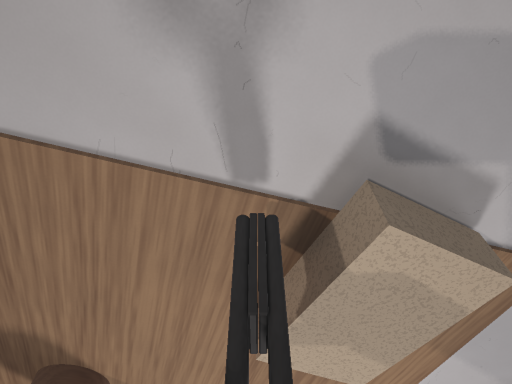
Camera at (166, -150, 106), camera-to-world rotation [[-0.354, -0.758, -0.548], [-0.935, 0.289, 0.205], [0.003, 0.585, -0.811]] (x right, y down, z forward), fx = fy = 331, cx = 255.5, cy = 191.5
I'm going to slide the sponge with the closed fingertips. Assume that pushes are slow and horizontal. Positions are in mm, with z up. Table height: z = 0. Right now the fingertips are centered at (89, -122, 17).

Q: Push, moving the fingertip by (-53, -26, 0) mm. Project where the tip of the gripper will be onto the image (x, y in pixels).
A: (356, 300)

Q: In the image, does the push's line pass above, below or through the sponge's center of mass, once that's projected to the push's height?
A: Through it

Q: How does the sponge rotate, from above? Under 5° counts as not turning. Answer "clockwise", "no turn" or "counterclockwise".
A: no turn
